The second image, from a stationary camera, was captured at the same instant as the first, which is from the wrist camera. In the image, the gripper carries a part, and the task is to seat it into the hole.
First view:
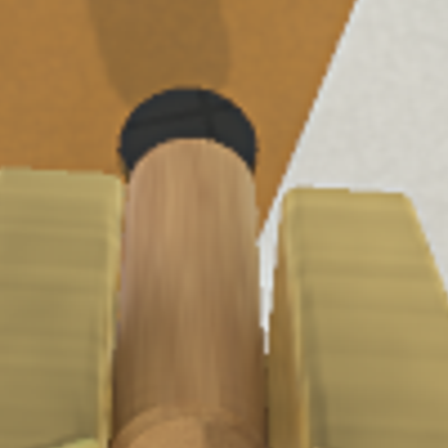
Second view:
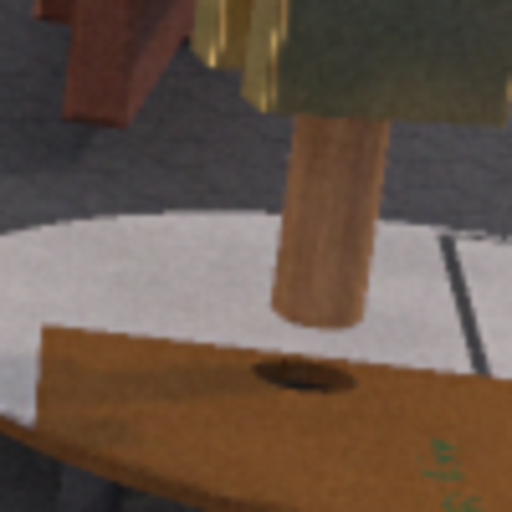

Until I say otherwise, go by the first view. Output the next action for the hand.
It's lined up and straight, so push it straight in.
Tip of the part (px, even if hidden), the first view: [191, 192]
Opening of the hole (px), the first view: [188, 151]
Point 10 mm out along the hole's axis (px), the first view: [187, 222]
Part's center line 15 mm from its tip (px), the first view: [190, 312]
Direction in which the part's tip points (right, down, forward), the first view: [-0.01, -0.46, 0.89]
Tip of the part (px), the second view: [315, 317]
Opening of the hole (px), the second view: [305, 376]
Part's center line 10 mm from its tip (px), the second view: [331, 204]
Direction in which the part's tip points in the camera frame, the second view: [-0.13, 0.94, 0.31]
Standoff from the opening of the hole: 5.1 mm
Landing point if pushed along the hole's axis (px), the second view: [307, 375]
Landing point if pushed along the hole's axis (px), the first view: [191, 156]
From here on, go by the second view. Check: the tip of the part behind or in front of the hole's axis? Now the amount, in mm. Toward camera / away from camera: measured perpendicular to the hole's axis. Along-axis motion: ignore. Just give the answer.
Behind, 0.4 mm
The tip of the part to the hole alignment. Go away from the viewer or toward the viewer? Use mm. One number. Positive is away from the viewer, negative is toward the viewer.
-0.4
